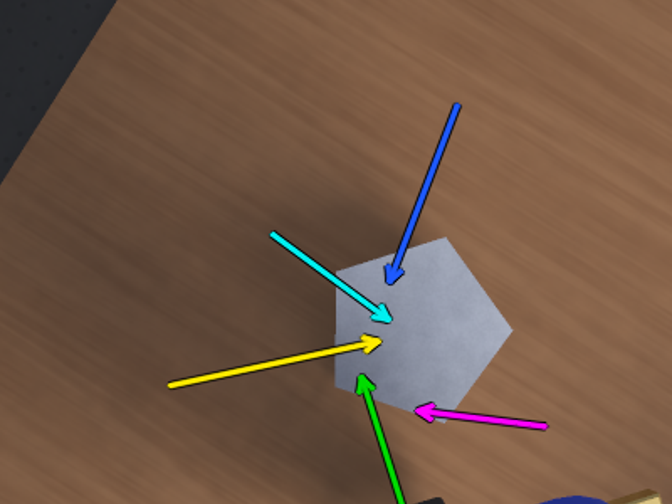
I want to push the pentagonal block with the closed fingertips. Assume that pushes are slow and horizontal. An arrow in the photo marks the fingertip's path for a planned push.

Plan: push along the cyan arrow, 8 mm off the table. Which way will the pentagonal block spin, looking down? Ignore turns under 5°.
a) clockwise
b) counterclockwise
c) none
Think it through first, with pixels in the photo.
The push goes from (272, 234) to (388, 319).
In the photo, it goes mostly right.
The center of mass is at (411, 333).
The push's line passes through the center of mass.
Pushing right, through the center of mass, slides it with almost no turn.
Answer: c
